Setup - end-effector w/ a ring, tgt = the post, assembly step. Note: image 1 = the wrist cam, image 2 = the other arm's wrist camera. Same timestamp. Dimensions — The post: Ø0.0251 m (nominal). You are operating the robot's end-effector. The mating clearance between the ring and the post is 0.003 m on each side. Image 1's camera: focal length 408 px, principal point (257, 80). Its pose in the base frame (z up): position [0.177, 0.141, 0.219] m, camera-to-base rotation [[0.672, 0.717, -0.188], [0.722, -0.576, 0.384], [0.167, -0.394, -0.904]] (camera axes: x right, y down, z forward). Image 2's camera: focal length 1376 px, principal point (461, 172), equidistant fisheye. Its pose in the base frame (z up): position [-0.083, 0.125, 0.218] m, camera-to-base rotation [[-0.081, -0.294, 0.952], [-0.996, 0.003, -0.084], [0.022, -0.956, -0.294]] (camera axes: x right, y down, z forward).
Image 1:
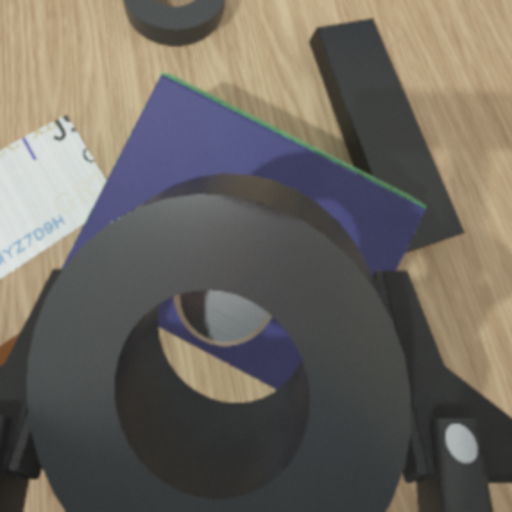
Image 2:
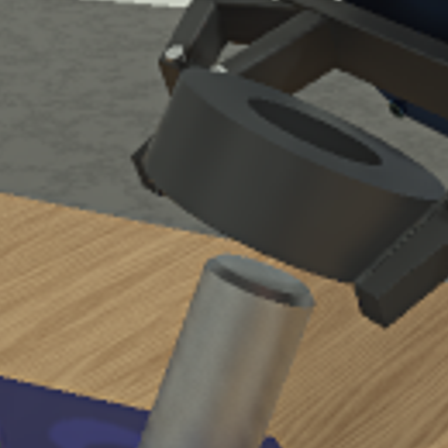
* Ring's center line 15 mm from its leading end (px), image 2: (304, 154)
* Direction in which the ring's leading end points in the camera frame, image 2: [-0.43, 0.89, 0.16]
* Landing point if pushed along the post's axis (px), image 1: (235, 295)
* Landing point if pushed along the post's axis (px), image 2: (255, 269)
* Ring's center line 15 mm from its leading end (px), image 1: (216, 370)
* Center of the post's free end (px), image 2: (263, 274)
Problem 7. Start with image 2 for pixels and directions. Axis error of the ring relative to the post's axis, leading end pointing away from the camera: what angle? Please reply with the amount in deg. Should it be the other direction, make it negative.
4
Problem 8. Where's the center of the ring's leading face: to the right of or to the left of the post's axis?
Left
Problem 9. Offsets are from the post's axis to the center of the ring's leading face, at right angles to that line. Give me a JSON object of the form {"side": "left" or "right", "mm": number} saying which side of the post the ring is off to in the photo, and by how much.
{"side": "left", "mm": 2}
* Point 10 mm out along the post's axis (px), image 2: (280, 230)
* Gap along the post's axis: 12 mm
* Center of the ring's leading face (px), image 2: (275, 217)
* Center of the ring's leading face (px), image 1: (231, 323)
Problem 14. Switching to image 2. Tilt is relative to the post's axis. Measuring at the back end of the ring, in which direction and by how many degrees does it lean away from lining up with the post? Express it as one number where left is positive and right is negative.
-4°
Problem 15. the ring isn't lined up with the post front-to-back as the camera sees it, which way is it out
back, away from the camera
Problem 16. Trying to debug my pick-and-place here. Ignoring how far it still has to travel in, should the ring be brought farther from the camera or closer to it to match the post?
Closer
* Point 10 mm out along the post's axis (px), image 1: (220, 318)
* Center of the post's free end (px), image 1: (224, 295)
